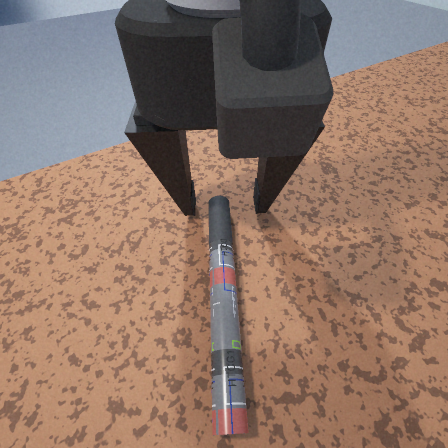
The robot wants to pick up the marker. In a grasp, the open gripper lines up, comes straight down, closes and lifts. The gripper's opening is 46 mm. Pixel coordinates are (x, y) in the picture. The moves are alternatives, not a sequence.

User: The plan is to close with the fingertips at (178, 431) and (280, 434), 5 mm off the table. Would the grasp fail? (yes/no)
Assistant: no

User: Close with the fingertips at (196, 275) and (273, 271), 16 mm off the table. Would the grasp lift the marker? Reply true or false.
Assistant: false

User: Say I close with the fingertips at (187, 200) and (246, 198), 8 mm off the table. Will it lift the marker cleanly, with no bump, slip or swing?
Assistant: Yes.

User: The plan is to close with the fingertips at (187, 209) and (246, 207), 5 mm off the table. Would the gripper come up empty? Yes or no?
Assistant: No

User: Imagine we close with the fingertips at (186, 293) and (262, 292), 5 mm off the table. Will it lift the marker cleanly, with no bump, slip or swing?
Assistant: Yes.

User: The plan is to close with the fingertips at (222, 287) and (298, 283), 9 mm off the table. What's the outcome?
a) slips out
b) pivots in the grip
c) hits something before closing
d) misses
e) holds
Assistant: c

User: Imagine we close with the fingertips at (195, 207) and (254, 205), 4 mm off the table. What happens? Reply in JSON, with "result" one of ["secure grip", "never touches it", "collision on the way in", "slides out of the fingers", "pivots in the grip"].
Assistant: {"result": "secure grip"}
